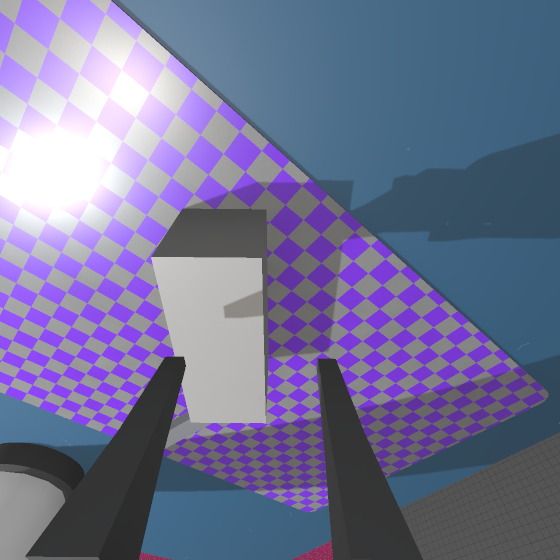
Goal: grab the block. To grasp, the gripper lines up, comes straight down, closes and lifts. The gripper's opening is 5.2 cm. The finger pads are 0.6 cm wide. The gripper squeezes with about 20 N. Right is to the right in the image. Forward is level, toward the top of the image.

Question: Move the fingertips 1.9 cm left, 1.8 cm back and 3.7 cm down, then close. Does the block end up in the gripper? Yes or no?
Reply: Yes

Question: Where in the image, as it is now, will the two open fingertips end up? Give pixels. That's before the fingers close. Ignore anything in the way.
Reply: (171, 330) and (272, 331)
